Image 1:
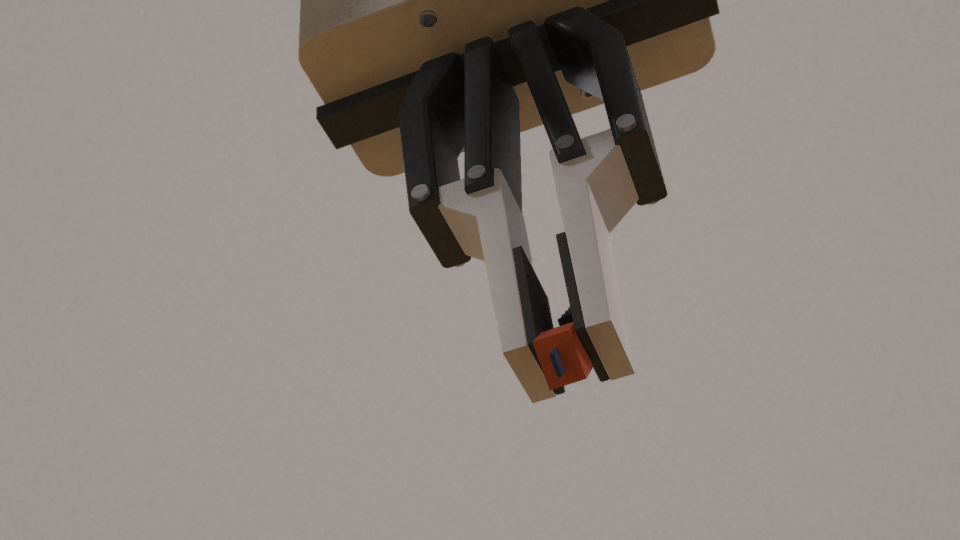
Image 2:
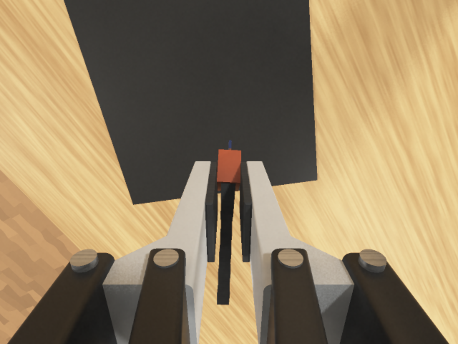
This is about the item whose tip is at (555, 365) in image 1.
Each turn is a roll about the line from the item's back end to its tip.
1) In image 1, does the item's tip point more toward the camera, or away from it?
Toward
